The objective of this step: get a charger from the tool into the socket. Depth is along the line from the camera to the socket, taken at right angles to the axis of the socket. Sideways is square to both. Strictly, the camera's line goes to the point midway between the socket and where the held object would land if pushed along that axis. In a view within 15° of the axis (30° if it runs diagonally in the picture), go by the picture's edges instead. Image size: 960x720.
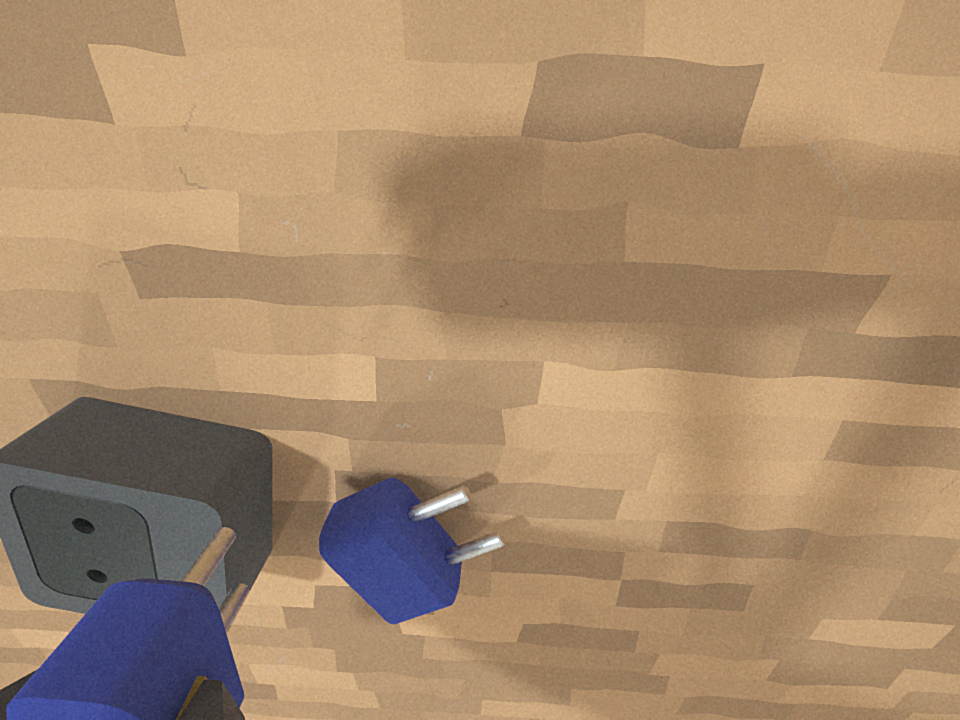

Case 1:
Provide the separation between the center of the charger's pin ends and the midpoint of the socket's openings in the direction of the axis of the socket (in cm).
0.32 cm

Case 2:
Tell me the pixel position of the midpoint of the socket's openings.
(90, 552)

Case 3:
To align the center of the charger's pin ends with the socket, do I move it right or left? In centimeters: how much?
left, 2.84 cm

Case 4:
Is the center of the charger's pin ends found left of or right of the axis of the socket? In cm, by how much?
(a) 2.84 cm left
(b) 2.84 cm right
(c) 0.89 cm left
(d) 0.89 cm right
b

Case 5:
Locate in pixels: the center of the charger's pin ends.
(235, 560)

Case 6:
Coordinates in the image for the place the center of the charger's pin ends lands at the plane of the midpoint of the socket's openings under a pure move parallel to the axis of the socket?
(241, 549)

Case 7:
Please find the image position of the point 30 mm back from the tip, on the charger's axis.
(150, 697)

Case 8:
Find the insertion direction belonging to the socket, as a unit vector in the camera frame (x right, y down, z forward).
[0.05, -0.46, 0.88]

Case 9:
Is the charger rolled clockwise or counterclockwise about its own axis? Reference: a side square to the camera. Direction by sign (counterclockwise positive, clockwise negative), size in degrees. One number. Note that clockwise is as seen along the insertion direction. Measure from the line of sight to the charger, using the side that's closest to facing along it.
+30

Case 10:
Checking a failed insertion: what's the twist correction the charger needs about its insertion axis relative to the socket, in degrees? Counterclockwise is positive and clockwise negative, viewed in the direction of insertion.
-9°

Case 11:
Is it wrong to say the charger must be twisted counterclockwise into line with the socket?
Yes

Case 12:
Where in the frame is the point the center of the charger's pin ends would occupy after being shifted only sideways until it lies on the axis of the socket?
(80, 562)

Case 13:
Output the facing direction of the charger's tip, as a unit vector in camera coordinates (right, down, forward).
[0.05, -0.45, 0.89]

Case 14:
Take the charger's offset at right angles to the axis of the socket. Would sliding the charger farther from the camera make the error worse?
No

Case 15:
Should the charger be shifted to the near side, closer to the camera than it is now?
No

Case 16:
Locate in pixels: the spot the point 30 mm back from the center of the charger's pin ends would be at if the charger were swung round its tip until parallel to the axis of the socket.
(150, 698)
